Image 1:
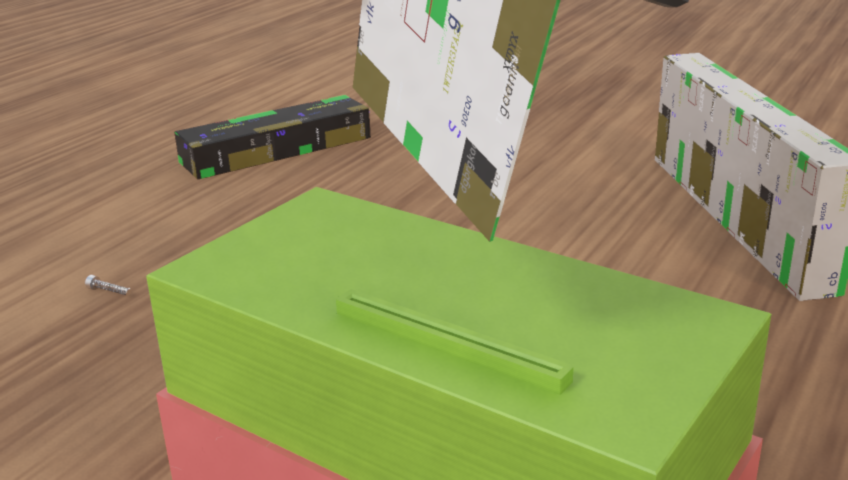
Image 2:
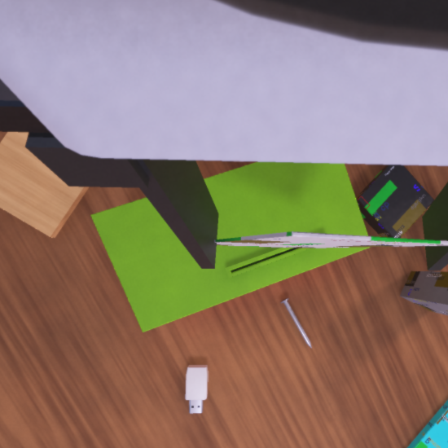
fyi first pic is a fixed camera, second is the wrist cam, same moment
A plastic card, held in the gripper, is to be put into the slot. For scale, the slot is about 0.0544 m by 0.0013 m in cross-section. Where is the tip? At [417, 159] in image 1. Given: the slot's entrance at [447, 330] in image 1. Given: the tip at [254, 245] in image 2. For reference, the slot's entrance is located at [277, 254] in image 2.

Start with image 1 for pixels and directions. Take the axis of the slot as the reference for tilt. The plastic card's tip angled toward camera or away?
away

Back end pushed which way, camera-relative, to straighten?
Away from the camera.

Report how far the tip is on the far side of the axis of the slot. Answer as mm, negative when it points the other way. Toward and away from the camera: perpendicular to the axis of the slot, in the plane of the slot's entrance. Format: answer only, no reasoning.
13

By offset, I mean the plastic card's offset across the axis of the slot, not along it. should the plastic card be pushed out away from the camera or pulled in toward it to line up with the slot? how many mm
pulled in toward the camera, 13 mm

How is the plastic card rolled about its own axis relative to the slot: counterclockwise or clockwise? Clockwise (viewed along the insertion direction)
clockwise

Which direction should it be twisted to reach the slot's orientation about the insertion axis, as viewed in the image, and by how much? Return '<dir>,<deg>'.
counterclockwise,20

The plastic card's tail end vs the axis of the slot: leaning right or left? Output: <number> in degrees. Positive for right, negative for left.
10

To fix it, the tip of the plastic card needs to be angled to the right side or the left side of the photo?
It needs to be angled to the right side.
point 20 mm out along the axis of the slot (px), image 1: [445, 248]
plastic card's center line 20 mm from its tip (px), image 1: [431, 83]
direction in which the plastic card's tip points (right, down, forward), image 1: [-0.15, 0.69, 0.70]
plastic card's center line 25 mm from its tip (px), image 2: [279, 244]
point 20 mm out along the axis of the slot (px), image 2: [281, 253]
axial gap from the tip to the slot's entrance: 35 mm
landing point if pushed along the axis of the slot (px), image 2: [253, 249]
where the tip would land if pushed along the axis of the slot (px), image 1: [422, 301]
